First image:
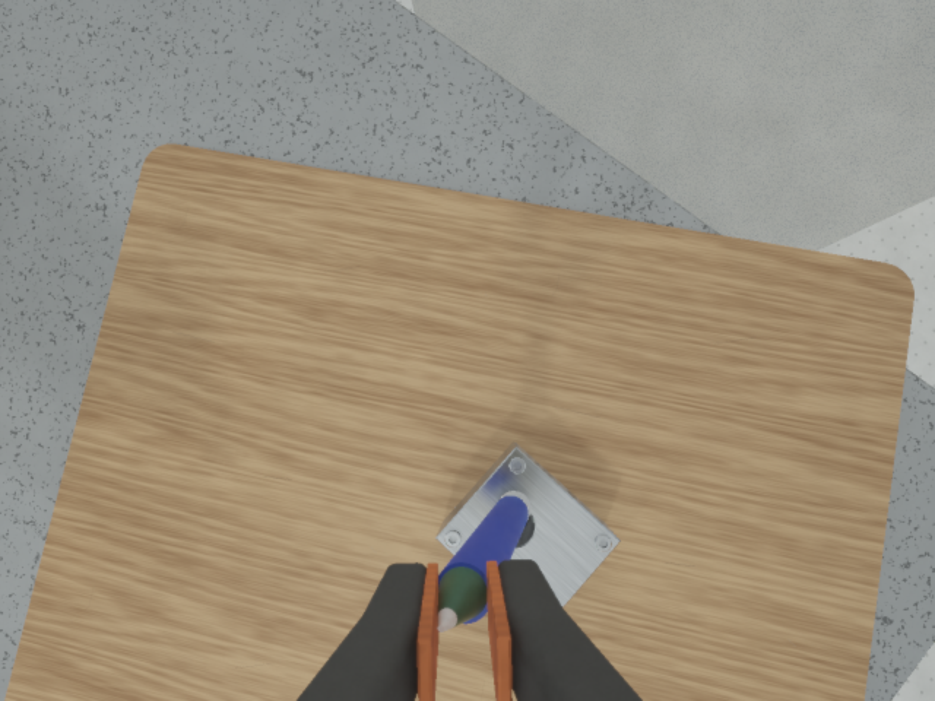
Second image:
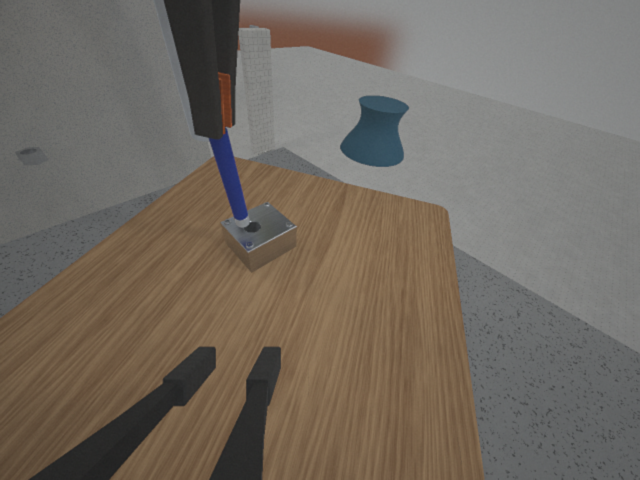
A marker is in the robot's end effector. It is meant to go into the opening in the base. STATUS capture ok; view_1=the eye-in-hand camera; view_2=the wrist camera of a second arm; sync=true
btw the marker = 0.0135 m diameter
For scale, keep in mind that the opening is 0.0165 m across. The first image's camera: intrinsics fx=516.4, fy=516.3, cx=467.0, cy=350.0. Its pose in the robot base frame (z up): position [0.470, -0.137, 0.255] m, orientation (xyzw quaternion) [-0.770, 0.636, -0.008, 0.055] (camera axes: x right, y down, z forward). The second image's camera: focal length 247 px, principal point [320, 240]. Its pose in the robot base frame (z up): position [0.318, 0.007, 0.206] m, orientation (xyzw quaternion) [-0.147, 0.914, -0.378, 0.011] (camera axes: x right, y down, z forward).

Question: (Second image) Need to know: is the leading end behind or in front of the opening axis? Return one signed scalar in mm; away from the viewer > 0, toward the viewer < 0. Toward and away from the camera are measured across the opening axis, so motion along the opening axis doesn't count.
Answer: +3.2
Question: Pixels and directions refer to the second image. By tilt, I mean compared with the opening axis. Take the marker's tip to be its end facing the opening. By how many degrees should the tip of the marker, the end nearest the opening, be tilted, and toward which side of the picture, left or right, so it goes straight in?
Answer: 3° to the left
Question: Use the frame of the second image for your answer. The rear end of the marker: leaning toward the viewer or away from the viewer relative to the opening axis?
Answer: Toward
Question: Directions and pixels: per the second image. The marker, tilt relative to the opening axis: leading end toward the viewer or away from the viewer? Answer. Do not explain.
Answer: Away
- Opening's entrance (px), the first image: [514, 526]
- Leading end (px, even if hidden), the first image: [514, 507]
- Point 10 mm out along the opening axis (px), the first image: [515, 532]
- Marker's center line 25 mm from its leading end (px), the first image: [506, 520]
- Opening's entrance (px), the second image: [252, 226]
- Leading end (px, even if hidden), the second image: [243, 222]
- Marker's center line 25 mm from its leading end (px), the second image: [238, 205]
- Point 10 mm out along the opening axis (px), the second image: [251, 219]
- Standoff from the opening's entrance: 4.0 mm
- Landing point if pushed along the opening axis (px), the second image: [243, 225]
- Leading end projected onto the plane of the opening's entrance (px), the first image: [514, 505]
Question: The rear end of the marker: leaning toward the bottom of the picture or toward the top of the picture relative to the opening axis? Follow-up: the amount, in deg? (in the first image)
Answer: 0°
